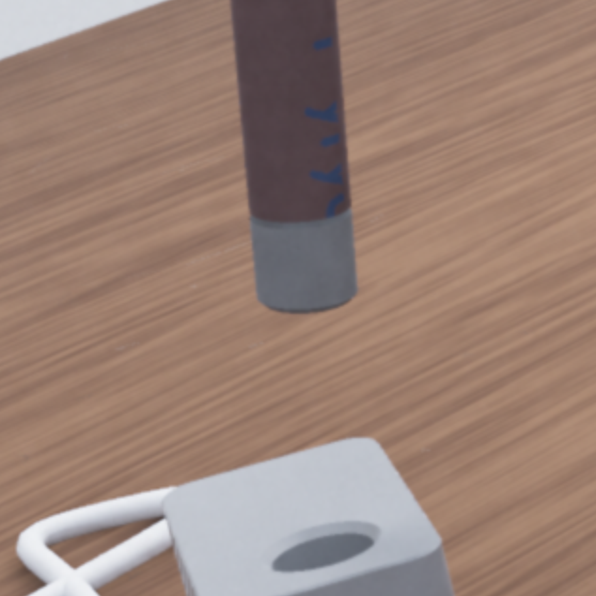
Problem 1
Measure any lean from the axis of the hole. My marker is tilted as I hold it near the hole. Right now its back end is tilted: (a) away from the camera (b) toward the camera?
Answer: b
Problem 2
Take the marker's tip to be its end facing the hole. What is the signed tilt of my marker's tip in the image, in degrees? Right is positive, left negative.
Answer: -9°
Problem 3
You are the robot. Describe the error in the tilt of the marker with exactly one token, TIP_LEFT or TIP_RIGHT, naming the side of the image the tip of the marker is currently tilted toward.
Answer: TIP_LEFT
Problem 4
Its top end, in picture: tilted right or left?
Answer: right
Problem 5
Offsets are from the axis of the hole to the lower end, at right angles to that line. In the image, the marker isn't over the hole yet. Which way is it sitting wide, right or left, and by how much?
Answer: Right, 7 mm
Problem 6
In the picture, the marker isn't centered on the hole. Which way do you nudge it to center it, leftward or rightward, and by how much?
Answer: Leftward, 7 mm
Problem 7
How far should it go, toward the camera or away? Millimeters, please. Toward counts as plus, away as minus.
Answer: +1 mm
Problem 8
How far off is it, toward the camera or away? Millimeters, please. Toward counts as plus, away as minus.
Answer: -1 mm
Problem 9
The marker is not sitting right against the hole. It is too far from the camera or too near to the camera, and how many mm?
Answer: Too far from the camera, by 1 mm.
